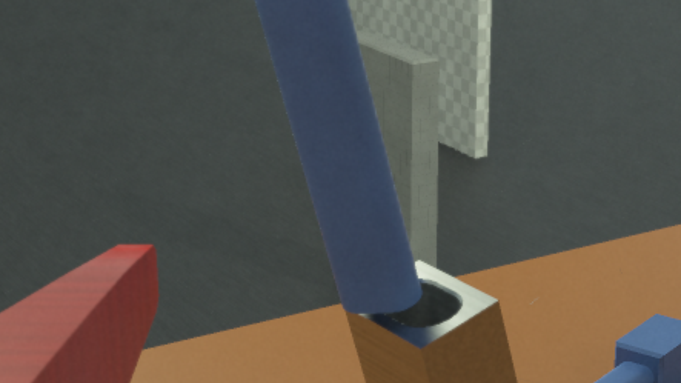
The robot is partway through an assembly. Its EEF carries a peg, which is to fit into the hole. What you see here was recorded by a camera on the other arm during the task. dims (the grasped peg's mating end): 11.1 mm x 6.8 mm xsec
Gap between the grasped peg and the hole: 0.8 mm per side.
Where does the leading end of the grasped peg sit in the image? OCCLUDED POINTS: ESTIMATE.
(382, 299)
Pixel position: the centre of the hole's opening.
(419, 302)
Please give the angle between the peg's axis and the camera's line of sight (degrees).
58.4
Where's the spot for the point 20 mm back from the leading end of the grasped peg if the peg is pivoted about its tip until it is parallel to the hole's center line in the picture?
(346, 170)
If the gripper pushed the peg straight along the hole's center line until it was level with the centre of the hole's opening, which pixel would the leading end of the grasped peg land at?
(384, 308)
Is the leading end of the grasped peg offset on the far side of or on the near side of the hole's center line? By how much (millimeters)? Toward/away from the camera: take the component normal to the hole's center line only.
0.9 mm to the far side
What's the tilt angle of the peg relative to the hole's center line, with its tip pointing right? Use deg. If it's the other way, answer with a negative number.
-0.1
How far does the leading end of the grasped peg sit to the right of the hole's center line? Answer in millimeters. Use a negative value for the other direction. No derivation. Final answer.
-4.8
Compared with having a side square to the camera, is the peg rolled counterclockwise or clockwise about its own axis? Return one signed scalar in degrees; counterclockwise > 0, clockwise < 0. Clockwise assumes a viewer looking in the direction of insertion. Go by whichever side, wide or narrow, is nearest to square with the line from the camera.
-23.0
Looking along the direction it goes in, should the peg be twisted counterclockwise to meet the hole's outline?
No.
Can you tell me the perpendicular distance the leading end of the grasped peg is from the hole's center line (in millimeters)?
4.8
